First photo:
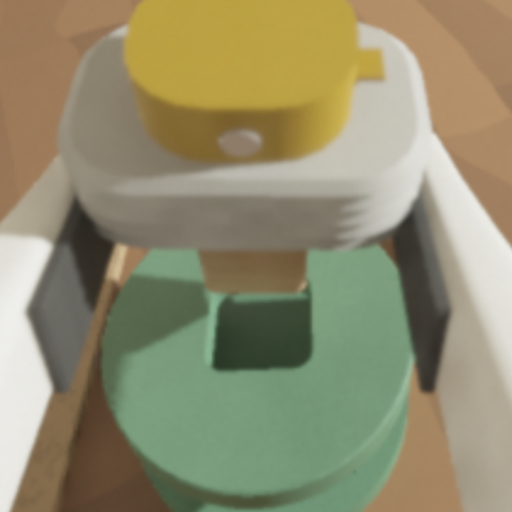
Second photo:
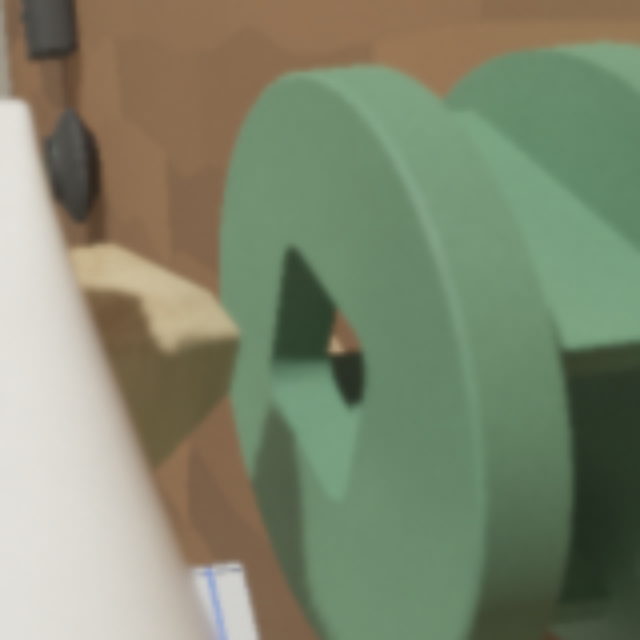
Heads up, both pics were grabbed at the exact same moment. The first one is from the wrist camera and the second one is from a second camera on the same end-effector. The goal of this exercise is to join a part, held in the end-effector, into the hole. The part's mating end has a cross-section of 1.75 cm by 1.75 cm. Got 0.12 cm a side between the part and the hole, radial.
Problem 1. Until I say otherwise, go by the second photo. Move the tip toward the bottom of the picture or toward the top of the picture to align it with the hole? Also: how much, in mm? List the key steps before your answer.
Tip at [216, 342], hole at [312, 370]
Gap along the axis ≈ 7.9 mm
Pushed straight in, it lands at [292, 333]
Its miss has a component of 39.2 px toward the top of the picture
Scale that way ≈ 10.07 px/mm
Offset = 39.2 / 10.07 = 3.9 mm
Answer: Down, 3.9 mm
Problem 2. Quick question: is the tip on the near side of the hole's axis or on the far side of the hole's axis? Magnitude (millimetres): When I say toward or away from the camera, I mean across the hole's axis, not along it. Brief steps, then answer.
The second photo: tip at [216, 342], hole at [312, 370]
The first photo: tip at [258, 270], hole at [260, 319]
Let g be the gap along the axis, d the offset away from the second photo's camera, and s the offset downward in the second photo
s ≈ -3.9 mm
In the second photo it looks 8.8 mm out along the axis: 0.94 g + 0.35 d + 0.01 s = 8.8
In the first photo it looks 8.7 mm out along the axis: 0.52 g + 0.75 d - 0.42 s = 8.7
Solving: g = 7.9 mm, d = 3.9 mm
Answer: Far side, 3.9 mm
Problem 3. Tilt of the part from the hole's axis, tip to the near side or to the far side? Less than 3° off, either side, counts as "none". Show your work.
If it were straight, the part would be seen about 74° from end-on
It's seen about 64° from end-on
Its rear end leans 74 - 64 = 10° to the near side, so its tip points to the far side
Answer: Far side
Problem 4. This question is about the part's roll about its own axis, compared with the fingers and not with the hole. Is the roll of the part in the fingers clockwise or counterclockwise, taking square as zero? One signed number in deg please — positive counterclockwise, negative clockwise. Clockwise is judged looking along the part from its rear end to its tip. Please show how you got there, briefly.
Across its tip, its midline runs from [210, 373] to [223, 310]
Square in the fingers, that would run from [210, 373] to [223, 310]
So it's rolled about 0°
Answer: 0
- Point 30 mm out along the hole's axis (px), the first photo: [240, 219]
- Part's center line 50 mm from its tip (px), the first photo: [247, 97]
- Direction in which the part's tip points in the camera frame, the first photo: [-0.01, 0.66, 0.75]
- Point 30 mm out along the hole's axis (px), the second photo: [10, 407]
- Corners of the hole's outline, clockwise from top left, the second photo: [286, 231], [371, 356], [339, 518], [267, 381]
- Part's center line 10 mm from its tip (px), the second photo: [125, 357]
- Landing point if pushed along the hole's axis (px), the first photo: [262, 293]
